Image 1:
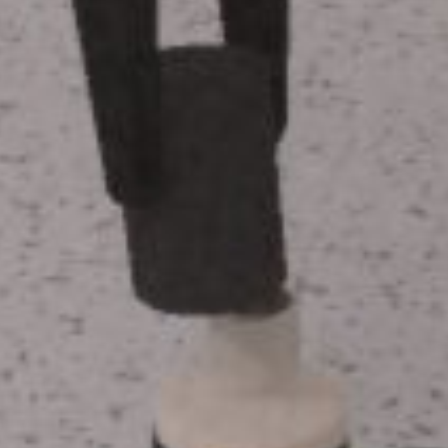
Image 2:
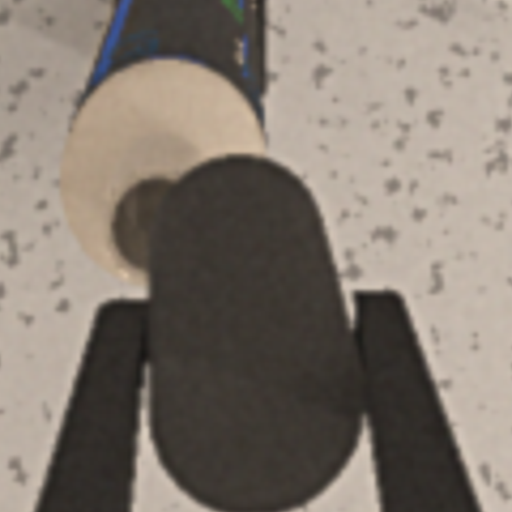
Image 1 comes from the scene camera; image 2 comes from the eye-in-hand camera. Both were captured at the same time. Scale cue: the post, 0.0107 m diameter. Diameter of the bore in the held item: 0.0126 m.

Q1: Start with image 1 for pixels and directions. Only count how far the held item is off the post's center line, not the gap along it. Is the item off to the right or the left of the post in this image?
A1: The left

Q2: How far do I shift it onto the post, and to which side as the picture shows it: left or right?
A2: 4.7 mm to the right

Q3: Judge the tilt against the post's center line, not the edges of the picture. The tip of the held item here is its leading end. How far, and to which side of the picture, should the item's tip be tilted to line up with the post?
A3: 6° to the left

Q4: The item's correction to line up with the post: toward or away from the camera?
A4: Away
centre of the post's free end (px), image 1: x=253, y=299
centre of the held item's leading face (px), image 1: x=210, y=282
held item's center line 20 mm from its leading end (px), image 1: x=192, y=110
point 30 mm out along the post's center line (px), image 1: x=258, y=44
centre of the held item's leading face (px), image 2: x=237, y=244
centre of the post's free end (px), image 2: x=156, y=225
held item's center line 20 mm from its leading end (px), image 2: x=253, y=369
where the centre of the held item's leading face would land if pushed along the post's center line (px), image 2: x=236, y=223
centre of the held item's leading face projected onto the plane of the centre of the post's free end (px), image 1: x=209, y=323
